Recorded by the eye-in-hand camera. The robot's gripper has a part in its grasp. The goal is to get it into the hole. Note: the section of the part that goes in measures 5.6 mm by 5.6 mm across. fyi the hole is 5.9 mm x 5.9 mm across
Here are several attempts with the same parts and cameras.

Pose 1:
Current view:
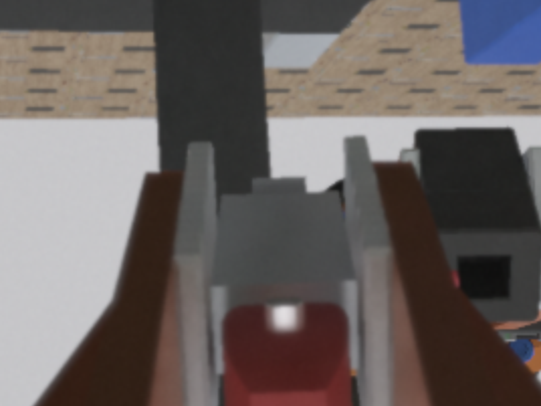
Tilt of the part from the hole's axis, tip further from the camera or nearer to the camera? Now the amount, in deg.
8° further

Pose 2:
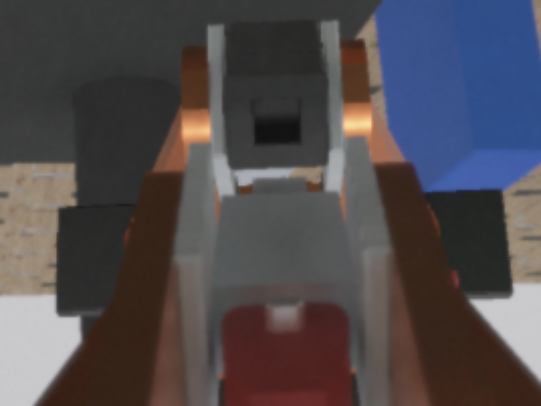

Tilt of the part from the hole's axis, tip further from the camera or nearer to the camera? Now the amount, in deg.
0°
